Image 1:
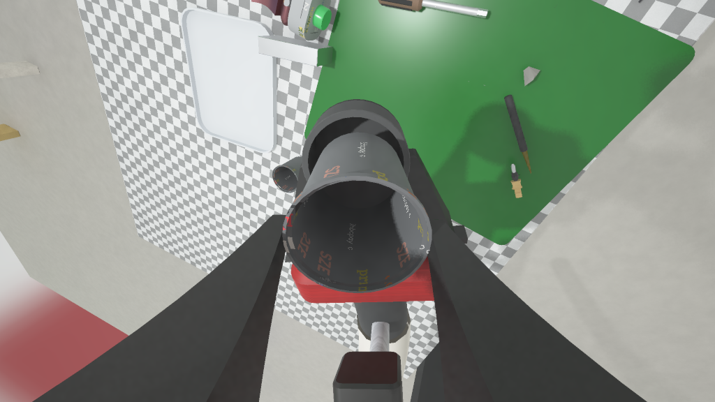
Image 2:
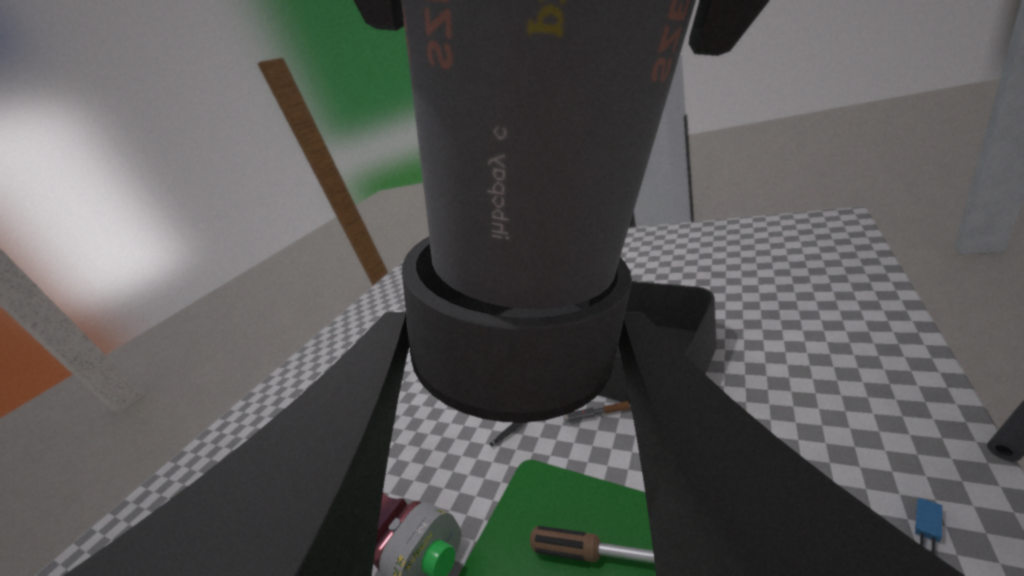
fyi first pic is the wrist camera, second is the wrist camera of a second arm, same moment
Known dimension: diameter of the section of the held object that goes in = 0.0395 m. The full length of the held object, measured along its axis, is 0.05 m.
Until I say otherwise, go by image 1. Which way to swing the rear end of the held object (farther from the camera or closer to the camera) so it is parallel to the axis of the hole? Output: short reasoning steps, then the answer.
If it were straight, the held object would be seen about 24° from end-on
It's seen about 26° from end-on
Its rear end leans 26 - 24 = 2° farther from the camera, so its leading end points closer to the camera
Answer: Closer
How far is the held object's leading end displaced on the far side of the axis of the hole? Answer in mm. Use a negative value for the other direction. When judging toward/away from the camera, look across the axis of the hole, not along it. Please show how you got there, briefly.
Image 1: leading end at (358, 173), hole at (355, 165)
Image 2: leading end at (524, 256), hole at (517, 261)
Let g be the gap along the axis, d the offset away from image 1's camera, and s the offset to the right in image 1
s ≈ 1.9 mm
In image 1 it looks 3.5 mm out along the axis: 0.38 g + 0.92 d - 0.02 s = 3.5
In image 2 it looks 1.1 mm out along the axis: 0.89 g - 0.44 d - 0.08 s = 1.1
Solving: g = 2.7 mm, d = 2.7 mm
Answer: 2.7
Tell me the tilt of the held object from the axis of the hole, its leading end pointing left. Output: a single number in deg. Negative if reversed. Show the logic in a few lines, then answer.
Leading end at (358, 173)
50 mm back along its center line: (357, 241)
If it were straight, that would be at (354, 237)
The difference has a component of 3.2 px right
At about 3.11 px/mm, that's 3.2 / 3.11 = 1.0 mm
Its rear end leans asin(1.0 / 50) = 1° that way, so its leading end points left
Answer: 1
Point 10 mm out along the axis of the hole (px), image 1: (354, 174)
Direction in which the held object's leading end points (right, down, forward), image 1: [0.01, -0.54, 0.84]
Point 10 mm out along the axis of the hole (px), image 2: (519, 219)
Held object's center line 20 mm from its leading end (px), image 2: (531, 164)
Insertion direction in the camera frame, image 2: [-0.05, 0.85, 0.52]
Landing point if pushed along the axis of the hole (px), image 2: (523, 267)
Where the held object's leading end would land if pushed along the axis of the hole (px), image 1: (359, 171)
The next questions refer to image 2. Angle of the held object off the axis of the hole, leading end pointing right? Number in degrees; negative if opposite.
-1
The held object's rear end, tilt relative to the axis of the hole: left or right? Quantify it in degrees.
1 deg right
